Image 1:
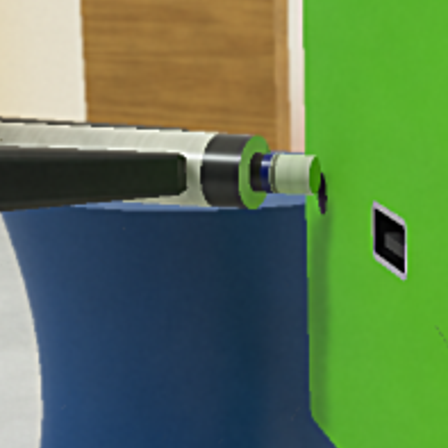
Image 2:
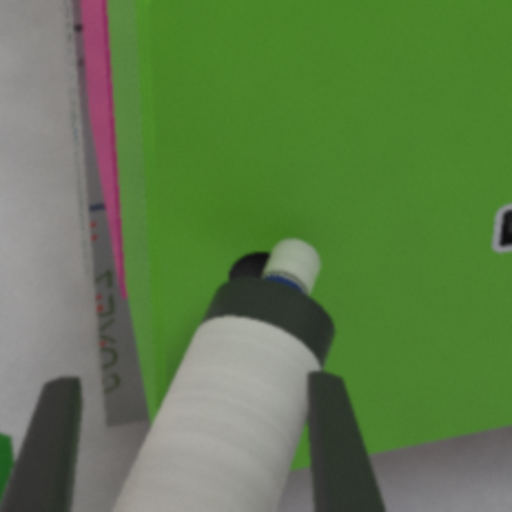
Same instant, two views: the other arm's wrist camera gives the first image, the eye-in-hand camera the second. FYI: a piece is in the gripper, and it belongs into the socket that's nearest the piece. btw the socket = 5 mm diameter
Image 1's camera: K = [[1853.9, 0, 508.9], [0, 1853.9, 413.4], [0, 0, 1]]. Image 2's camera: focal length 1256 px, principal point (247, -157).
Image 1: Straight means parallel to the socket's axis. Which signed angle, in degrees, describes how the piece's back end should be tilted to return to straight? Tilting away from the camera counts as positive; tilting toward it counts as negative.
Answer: -31°
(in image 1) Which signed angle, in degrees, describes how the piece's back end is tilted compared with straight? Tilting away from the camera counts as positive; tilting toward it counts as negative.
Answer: +31°
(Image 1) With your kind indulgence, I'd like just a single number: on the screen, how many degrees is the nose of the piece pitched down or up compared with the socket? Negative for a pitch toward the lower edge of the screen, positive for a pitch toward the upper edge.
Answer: -5°
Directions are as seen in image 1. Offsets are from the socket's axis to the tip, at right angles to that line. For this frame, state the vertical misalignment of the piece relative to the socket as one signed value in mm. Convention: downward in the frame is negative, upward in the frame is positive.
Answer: +2.1 mm
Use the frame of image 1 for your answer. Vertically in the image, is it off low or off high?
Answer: High
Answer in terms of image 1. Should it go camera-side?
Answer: No.
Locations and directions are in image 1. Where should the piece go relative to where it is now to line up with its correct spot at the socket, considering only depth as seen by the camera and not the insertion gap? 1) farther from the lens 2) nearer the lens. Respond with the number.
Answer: 1
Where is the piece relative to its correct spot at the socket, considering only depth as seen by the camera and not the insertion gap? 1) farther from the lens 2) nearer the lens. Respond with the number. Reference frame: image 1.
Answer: 2
